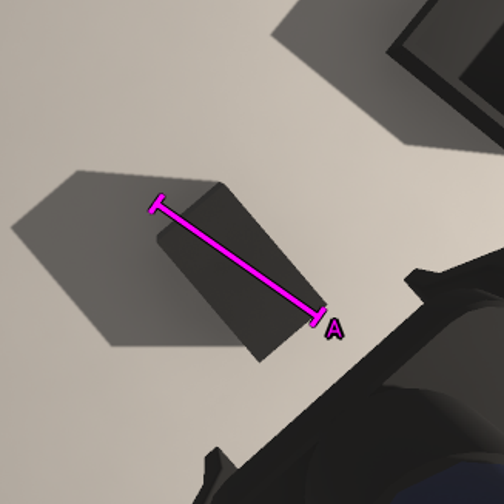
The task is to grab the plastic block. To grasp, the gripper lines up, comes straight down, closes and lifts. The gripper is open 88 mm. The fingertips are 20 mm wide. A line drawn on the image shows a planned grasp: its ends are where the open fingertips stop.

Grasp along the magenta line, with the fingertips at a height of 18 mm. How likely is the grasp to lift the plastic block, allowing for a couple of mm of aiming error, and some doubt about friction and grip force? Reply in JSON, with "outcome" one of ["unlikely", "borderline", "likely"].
{"outcome": "likely"}
